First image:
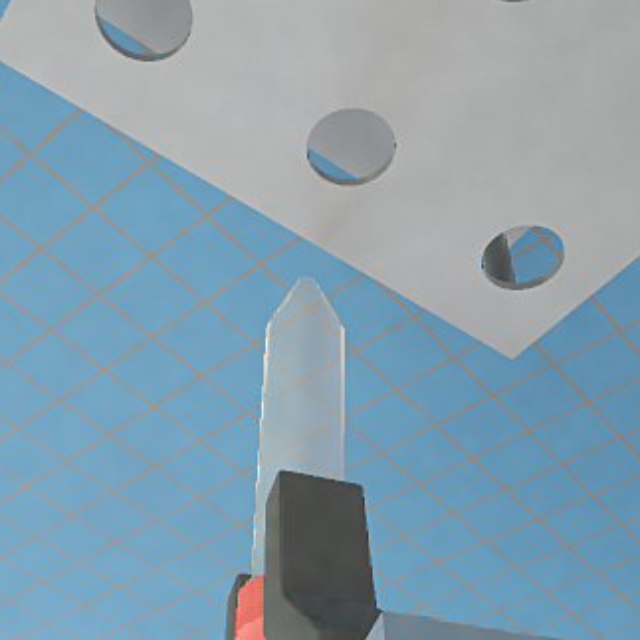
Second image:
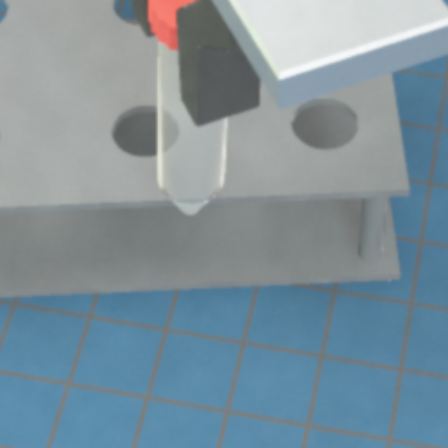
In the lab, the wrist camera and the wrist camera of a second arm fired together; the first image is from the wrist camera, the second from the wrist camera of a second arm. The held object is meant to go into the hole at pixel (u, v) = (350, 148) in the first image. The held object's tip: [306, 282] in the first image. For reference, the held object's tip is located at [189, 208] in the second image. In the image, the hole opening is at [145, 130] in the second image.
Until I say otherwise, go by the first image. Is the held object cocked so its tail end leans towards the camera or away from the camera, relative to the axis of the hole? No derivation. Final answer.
away

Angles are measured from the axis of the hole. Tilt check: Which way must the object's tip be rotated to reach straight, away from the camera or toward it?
The tip must be rotated 6° away from the camera.

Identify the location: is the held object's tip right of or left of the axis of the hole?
left

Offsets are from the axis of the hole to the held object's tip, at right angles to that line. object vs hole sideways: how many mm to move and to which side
7 mm, right

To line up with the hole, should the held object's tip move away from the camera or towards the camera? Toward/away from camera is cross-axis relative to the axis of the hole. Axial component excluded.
towards

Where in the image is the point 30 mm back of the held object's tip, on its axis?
[302, 432]

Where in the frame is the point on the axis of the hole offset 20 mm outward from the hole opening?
[355, 229]

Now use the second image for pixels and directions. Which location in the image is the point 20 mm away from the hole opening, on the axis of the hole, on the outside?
[141, 61]

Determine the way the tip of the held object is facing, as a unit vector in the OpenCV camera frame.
[-0.05, 0.63, 0.77]

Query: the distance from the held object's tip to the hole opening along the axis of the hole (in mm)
4 mm

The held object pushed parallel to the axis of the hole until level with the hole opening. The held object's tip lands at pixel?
[190, 219]

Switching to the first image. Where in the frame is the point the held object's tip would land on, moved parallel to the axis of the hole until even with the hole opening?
[306, 269]

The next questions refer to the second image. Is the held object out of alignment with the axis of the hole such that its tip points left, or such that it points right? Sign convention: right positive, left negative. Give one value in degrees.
-2

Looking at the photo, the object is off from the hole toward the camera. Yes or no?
Yes

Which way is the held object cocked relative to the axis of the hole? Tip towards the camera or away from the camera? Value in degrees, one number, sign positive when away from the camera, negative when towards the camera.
5

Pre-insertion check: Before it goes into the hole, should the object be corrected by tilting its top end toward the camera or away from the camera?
Its top end should be tilted 5° away from the camera.
